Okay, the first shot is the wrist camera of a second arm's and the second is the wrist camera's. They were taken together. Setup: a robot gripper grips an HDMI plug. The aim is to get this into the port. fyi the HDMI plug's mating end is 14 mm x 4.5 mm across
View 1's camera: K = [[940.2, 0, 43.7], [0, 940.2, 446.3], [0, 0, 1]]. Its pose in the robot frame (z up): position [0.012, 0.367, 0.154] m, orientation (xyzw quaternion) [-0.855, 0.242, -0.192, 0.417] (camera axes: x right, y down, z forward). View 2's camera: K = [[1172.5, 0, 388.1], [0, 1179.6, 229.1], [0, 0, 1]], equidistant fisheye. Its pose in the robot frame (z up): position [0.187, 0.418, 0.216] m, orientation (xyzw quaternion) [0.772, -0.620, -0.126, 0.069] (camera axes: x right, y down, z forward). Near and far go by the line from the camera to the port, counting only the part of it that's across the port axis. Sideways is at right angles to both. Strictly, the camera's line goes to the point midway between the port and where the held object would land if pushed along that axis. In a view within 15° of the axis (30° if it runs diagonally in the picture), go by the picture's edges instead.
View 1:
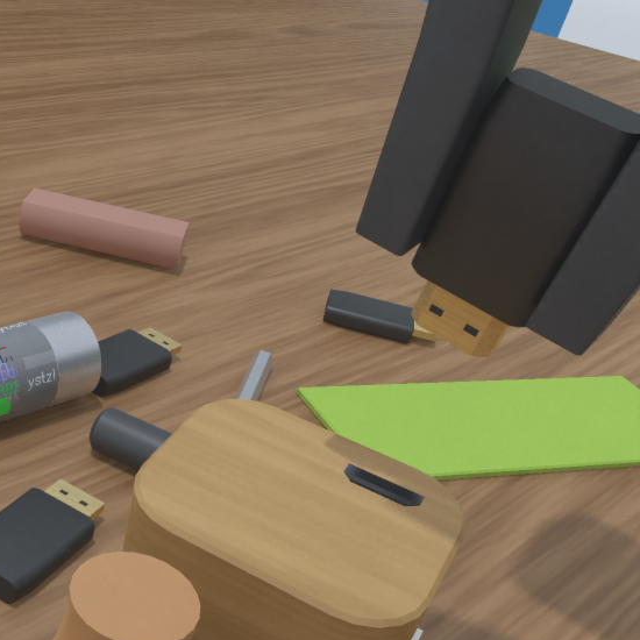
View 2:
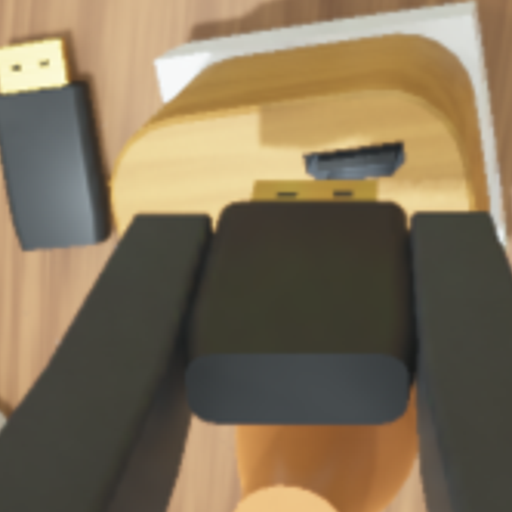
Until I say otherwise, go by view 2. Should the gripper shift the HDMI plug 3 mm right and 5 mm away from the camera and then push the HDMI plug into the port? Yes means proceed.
No. Swing the HDMI plug's back end 7 deg left, pivoting on its tip. Twist it 9 deg counterclockwise, as seen from its back end. Then make that move, and push it straight in.
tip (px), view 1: (449, 335)
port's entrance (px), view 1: (381, 486)
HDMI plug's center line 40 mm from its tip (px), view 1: (575, 103)
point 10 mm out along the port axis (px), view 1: (399, 444)
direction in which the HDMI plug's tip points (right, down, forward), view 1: [-0.10, 0.67, 0.73]
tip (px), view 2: (316, 197)
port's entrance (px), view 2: (355, 163)
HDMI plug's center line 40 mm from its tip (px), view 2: (297, 386)
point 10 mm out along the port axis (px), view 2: (346, 187)
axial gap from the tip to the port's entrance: 30 mm
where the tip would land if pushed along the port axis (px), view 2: (349, 124)
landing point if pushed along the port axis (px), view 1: (392, 470)
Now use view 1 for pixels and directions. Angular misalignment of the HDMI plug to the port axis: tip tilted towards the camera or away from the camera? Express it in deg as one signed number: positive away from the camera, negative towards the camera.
5
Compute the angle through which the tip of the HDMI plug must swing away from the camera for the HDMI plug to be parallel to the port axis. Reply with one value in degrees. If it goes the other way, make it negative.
-5
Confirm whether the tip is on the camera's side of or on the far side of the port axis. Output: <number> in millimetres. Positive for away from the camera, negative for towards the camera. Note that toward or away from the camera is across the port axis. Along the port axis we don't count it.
6
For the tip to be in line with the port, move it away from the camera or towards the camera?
towards
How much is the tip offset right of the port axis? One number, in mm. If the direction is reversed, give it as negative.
1
